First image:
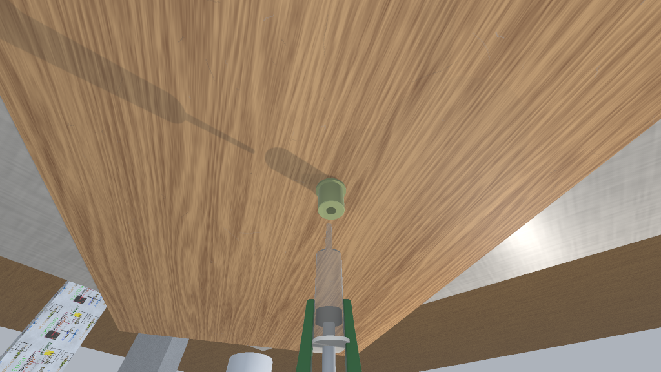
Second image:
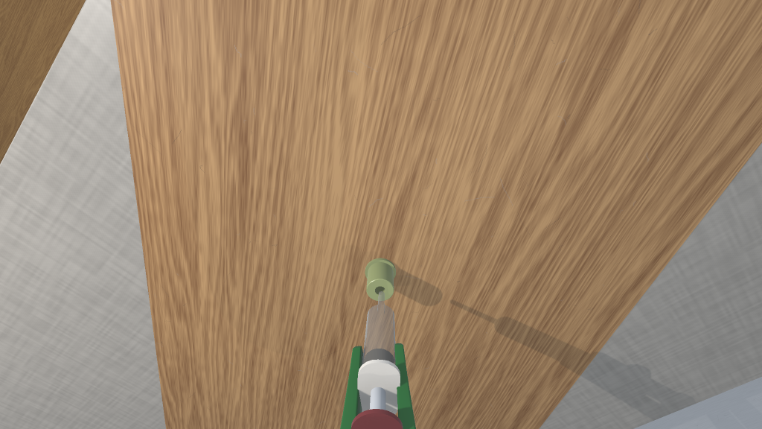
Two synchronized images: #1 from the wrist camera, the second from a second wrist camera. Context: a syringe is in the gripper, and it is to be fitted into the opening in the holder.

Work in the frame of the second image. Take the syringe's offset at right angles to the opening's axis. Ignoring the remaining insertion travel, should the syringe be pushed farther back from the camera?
Yes.
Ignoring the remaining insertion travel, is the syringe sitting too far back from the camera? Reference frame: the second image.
No.
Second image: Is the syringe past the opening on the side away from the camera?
No
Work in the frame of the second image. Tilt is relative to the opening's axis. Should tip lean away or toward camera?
toward
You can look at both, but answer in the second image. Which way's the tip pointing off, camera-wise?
Away from the camera.
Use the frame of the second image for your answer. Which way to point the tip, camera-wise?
Toward the camera.
